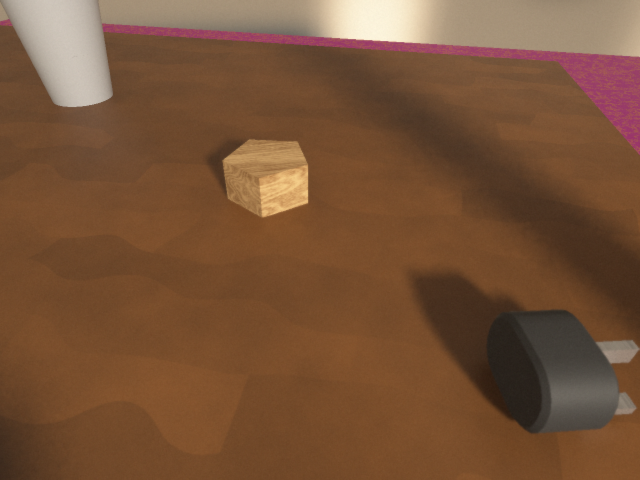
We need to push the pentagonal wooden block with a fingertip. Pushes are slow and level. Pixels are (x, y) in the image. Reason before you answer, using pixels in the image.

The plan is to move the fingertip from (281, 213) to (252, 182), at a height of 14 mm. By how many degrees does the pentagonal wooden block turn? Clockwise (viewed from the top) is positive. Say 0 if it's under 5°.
Center of mass: (268, 175)
Looking along the push, its line passes 13 mm left of the center of mass.
Pushing on the left turns it clockwise.
Answer: 37
